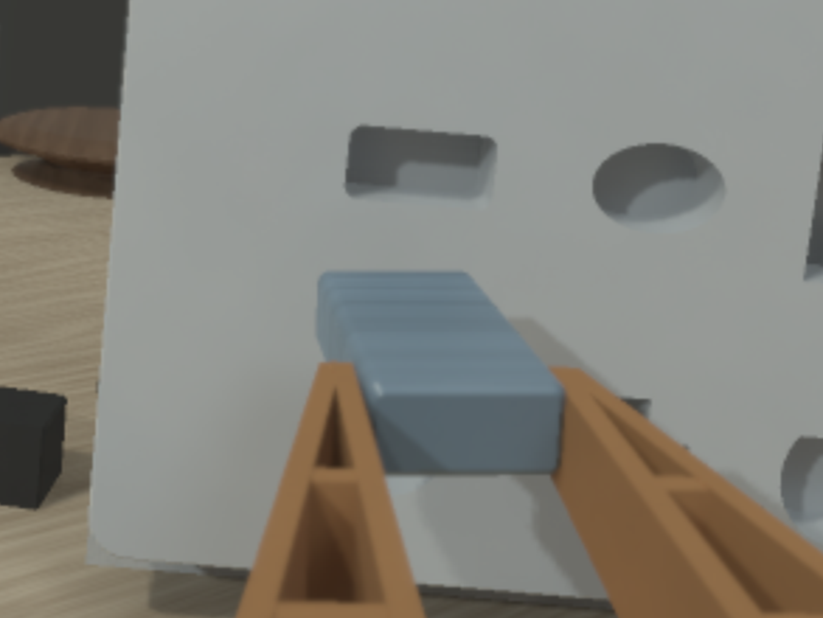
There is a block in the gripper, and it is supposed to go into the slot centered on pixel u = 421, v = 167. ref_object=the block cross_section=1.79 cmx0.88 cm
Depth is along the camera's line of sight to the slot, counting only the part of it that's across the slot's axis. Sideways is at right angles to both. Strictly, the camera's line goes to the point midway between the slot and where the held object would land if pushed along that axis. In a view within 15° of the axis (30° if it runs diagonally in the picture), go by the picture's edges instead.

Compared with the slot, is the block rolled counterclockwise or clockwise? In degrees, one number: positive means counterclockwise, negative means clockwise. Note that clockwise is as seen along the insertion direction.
4
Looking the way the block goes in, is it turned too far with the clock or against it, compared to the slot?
Against it
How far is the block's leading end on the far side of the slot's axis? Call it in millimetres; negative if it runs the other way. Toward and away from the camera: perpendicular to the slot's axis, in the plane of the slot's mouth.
9.0
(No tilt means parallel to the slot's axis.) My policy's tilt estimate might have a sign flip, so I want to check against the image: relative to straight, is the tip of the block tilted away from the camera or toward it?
The tip is tilted toward the camera.
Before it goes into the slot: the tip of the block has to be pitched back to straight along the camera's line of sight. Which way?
Away from the lens
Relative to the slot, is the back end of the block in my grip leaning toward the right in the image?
Yes
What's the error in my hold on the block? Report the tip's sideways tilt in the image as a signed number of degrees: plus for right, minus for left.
-3°
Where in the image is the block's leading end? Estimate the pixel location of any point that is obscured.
[393, 306]
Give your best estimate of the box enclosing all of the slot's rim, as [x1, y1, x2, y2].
[343, 124, 499, 211]
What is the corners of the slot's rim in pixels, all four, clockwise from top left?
[350, 124], [499, 137], [490, 211], [343, 198]
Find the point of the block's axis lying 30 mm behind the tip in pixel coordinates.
[456, 413]
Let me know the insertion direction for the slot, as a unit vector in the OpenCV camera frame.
[0.00, -0.12, 0.99]
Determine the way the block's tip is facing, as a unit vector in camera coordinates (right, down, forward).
[-0.06, -0.14, 0.99]
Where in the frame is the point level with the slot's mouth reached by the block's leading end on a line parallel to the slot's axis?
[378, 271]
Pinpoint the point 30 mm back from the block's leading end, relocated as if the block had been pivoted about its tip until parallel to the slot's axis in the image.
[437, 409]
